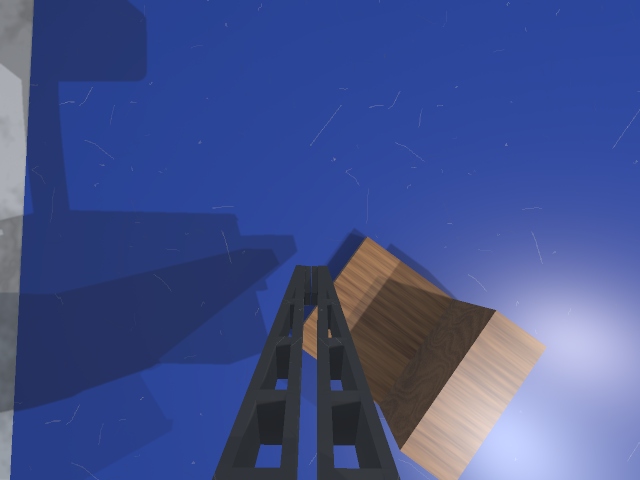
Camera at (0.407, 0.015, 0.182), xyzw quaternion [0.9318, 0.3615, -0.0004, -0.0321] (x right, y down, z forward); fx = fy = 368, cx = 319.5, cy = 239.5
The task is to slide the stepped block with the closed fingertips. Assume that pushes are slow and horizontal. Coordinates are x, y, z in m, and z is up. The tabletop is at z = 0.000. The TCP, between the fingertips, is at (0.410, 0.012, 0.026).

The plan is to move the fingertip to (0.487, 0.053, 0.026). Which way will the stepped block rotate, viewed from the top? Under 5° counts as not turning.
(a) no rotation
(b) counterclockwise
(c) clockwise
c

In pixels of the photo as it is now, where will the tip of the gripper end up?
(512, 322)
